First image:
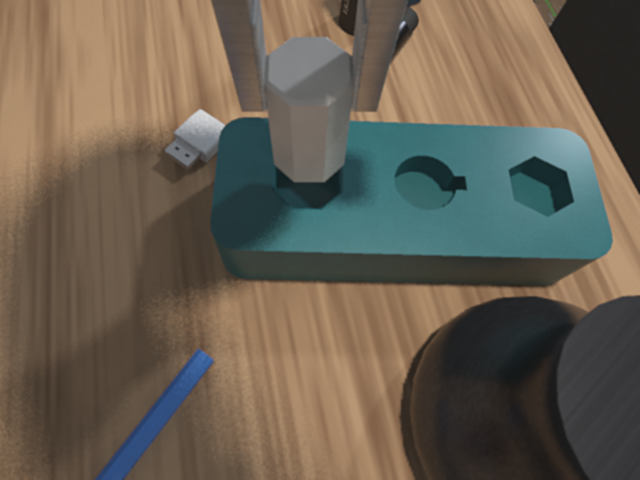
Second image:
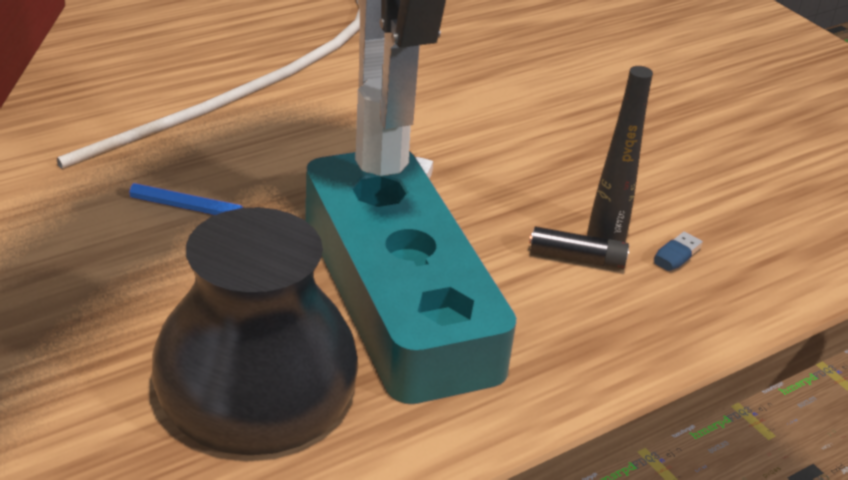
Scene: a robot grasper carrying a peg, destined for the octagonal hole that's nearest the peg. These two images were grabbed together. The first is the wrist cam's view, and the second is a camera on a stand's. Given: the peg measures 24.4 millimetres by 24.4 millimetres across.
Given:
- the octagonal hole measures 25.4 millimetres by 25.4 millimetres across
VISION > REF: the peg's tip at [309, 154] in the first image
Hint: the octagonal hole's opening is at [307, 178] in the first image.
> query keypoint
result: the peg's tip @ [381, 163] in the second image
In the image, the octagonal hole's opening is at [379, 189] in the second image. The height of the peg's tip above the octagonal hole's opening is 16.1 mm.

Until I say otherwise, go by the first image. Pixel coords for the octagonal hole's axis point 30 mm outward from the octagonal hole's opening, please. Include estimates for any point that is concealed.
[311, 131]
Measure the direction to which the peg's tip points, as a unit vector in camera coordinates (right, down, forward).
[0.00, 0.39, 0.92]
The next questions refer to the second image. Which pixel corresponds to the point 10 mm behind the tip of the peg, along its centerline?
[382, 146]
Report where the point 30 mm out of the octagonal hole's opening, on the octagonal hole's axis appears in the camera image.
[382, 140]
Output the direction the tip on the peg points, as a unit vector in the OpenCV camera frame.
[-0.06, 0.82, 0.57]
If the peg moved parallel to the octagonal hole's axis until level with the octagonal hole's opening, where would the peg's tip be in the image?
[380, 189]
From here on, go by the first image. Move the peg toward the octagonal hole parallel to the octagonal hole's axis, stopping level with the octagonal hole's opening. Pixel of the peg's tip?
[307, 177]
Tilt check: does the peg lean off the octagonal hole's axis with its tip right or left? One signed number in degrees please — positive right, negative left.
3
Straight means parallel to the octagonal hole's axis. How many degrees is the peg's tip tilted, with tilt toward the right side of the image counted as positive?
3°
